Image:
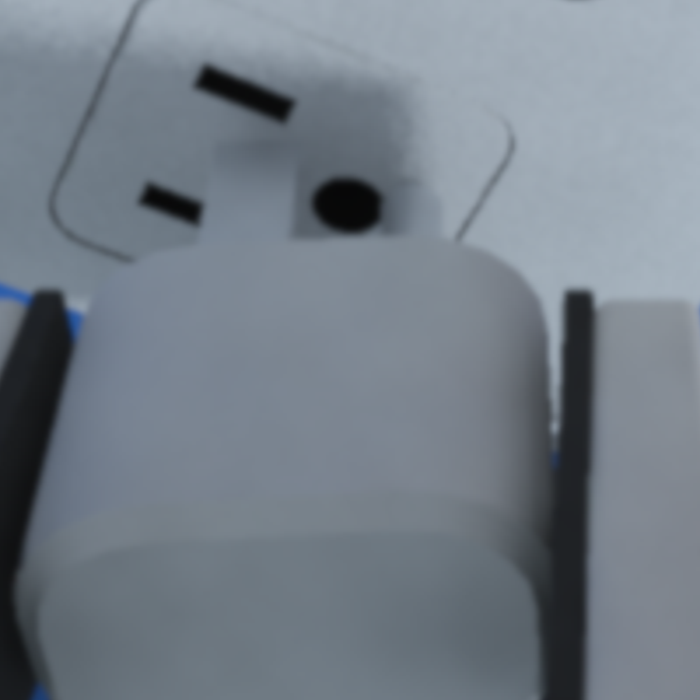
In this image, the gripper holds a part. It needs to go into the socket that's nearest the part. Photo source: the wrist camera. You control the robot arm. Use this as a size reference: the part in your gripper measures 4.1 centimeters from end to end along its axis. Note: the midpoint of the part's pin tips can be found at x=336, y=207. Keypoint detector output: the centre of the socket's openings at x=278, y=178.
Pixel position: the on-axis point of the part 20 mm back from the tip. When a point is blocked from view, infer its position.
x=319, y=395

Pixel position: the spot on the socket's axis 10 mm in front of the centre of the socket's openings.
x=256, y=264

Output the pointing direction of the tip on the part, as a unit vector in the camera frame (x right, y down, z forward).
[-0.07, -0.59, 0.80]

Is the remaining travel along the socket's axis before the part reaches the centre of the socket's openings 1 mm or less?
yes

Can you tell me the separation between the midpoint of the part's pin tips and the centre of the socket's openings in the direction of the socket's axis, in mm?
0.7 mm

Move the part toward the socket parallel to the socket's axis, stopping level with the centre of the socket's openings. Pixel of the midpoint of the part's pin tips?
x=337, y=201

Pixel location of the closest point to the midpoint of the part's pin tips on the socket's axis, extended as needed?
x=276, y=183

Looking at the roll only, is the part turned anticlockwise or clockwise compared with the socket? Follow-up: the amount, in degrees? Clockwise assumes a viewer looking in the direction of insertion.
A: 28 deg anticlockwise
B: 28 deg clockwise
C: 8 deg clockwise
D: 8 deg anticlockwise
A

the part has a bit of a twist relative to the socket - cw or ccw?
ccw

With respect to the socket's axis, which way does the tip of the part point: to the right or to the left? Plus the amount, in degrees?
left, 4 deg

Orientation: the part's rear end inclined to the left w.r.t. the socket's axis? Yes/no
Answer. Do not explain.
no

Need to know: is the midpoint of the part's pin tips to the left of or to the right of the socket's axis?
right

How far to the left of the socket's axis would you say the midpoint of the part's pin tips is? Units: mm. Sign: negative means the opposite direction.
-4.9

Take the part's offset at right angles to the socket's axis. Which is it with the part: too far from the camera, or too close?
Too far from the camera, 1.0 mm.

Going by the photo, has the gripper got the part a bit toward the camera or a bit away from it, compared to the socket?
A bit away from the camera, 1.0 mm.
